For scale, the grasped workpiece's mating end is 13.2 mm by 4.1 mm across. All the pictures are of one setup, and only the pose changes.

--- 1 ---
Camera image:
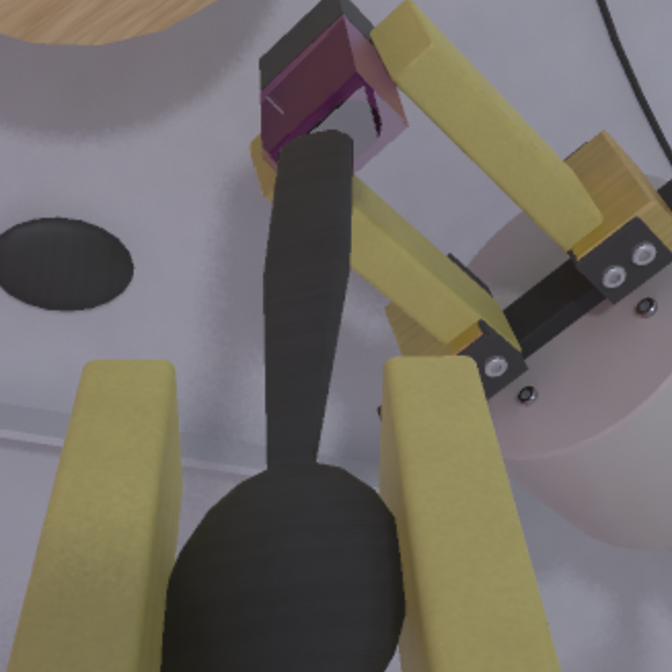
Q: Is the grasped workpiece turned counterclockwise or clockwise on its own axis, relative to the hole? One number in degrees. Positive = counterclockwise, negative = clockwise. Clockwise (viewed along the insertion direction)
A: -28
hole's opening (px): x=335, y=143
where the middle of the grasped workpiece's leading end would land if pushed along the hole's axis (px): x=314, y=122

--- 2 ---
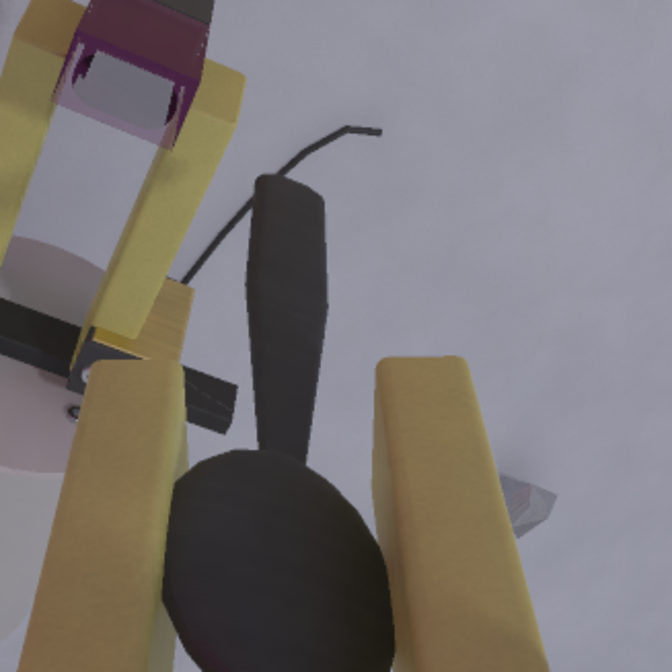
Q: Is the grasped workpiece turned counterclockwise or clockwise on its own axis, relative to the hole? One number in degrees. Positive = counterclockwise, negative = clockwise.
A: 1
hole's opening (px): x=124, y=92
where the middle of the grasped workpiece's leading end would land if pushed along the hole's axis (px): x=289, y=172

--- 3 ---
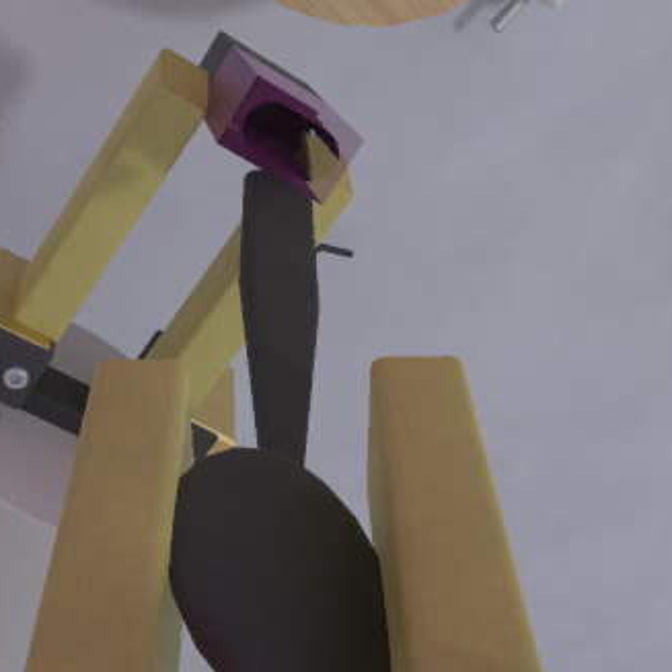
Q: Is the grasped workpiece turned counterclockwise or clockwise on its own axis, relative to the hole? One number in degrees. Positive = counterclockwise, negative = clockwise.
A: 4
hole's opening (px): x=291, y=142
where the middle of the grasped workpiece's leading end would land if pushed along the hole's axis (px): x=273, y=176

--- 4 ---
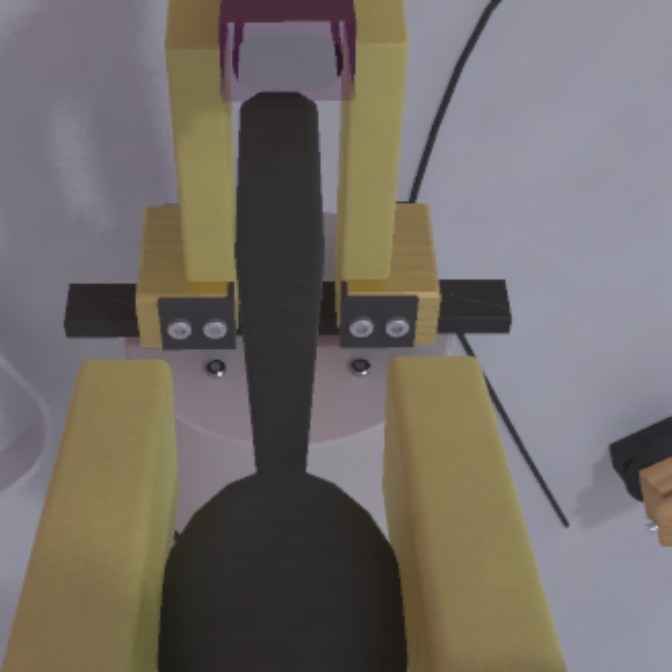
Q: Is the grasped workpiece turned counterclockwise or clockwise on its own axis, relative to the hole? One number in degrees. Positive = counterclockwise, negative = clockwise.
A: 0
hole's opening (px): x=287, y=63
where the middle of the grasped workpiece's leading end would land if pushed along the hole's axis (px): x=278, y=86

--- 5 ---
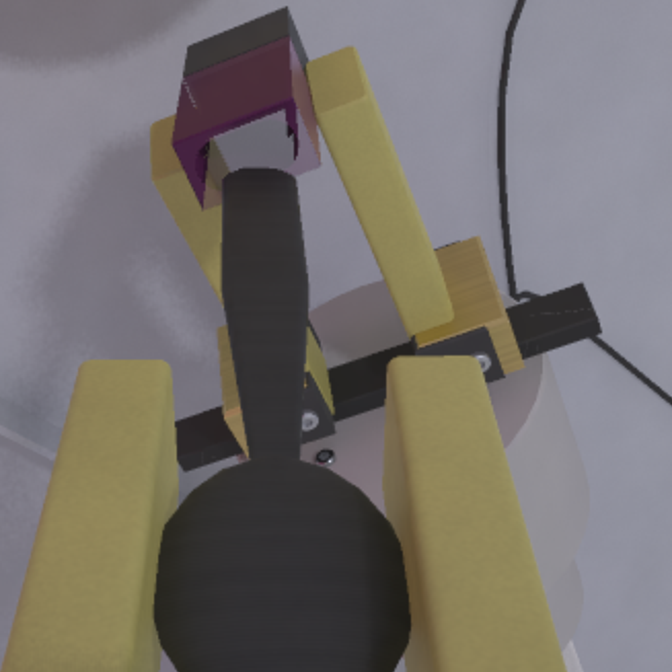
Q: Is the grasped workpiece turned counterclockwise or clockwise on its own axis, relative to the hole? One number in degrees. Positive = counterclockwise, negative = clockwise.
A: -23
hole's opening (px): x=246, y=155
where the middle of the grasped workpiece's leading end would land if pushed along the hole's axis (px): x=259, y=169

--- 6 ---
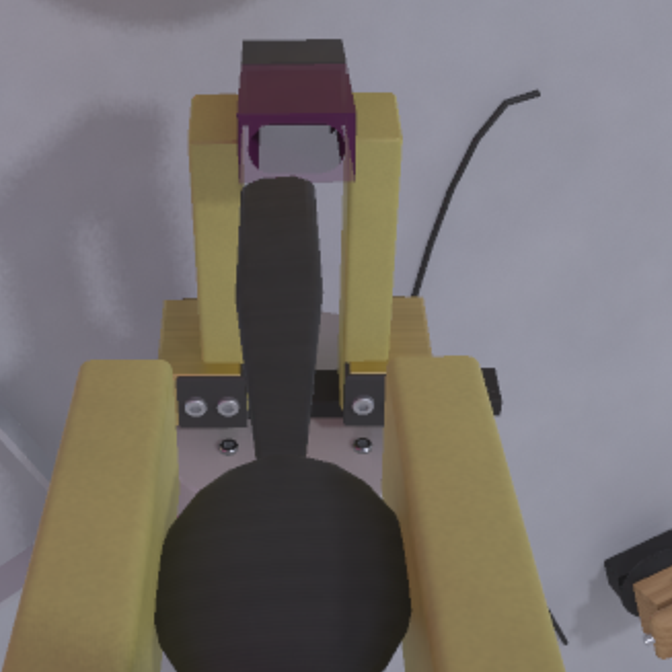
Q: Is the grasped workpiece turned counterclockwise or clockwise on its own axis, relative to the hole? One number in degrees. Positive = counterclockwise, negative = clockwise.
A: 4
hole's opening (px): x=296, y=149
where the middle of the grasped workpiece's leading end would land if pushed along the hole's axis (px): x=277, y=139

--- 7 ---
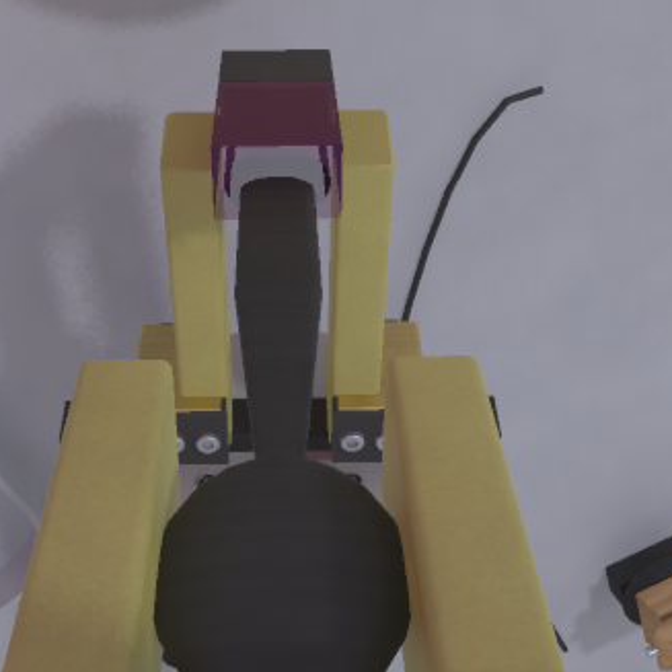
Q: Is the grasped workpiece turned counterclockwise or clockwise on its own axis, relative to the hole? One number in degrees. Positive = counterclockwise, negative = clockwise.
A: 0
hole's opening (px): x=277, y=183
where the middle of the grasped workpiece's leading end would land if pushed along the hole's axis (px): x=277, y=183

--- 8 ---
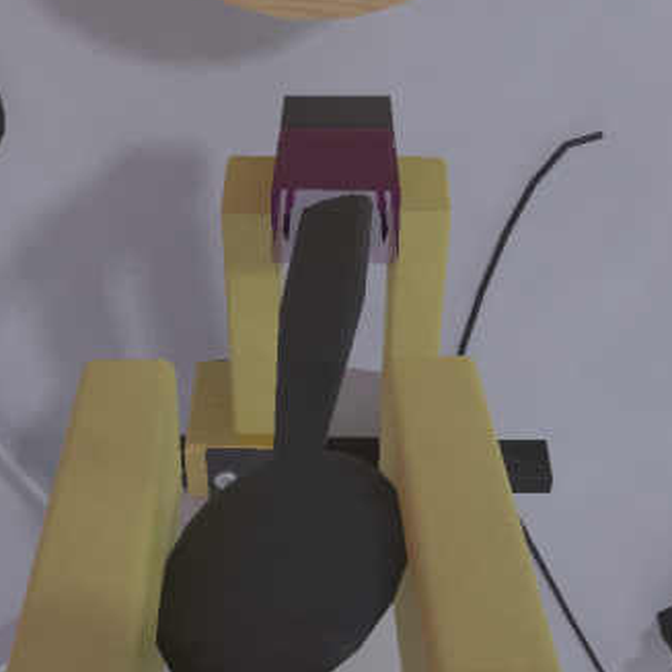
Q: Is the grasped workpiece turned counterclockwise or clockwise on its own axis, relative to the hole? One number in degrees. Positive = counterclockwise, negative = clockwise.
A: 16
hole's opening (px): x=335, y=228
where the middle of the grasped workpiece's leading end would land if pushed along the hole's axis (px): x=337, y=202
